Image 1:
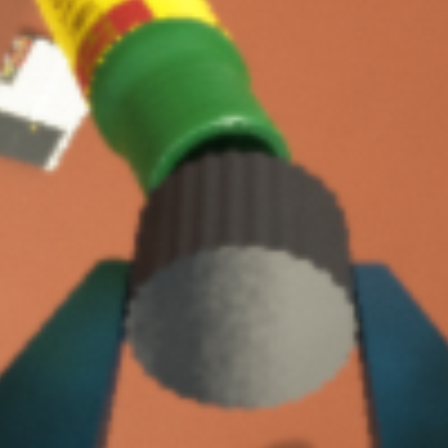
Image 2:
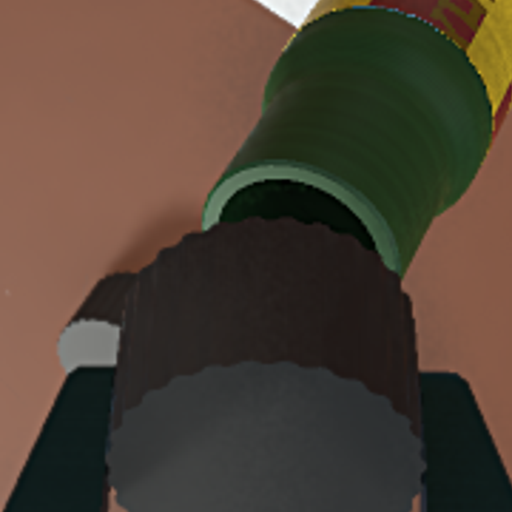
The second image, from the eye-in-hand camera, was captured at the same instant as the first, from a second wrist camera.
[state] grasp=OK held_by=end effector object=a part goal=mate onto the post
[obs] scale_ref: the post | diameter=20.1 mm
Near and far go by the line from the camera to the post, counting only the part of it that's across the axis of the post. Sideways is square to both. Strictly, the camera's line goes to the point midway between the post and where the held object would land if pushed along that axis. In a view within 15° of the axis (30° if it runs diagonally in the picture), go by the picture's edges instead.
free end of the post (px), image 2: (297, 252)
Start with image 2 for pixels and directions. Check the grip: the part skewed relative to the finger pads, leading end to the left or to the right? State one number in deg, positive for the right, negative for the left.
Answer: 0.0
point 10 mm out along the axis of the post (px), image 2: (258, 318)
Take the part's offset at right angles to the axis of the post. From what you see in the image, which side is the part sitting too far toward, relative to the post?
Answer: The right
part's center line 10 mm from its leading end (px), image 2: (265, 413)
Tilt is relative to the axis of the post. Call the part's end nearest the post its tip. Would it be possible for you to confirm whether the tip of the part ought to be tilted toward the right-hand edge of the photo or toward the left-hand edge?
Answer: It ought to be tilted toward the right-hand edge.
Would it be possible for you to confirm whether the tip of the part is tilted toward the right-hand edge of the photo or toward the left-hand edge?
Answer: It is tilted toward the left-hand edge.
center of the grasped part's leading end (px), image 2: (267, 331)
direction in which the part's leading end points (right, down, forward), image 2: [0.05, -0.75, 0.66]
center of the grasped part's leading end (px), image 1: (242, 237)
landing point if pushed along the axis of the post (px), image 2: (310, 257)
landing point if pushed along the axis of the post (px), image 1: (212, 184)
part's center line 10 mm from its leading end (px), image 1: (241, 292)
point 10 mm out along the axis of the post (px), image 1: (249, 230)
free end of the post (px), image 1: (222, 183)
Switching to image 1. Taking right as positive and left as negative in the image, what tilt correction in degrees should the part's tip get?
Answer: -18.8°
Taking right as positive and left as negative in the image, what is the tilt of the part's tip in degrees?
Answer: 18.8°
